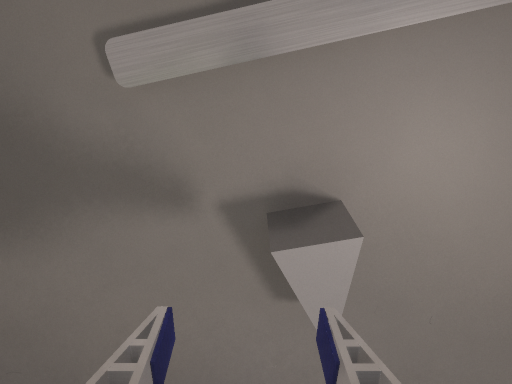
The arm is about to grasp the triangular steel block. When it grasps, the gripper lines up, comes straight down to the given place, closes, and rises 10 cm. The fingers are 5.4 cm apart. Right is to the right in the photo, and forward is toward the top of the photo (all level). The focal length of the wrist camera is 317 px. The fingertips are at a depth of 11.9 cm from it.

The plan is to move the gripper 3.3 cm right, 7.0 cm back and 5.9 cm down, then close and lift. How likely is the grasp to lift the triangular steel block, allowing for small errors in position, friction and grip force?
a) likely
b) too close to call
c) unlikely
b

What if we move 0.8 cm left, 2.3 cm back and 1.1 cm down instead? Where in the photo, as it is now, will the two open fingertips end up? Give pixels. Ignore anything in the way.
(166, 343) and (289, 343)

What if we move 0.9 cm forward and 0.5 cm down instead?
(175, 295) and (317, 296)

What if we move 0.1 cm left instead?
(171, 322) and (314, 323)

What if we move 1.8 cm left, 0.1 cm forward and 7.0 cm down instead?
(168, 227) and (262, 228)
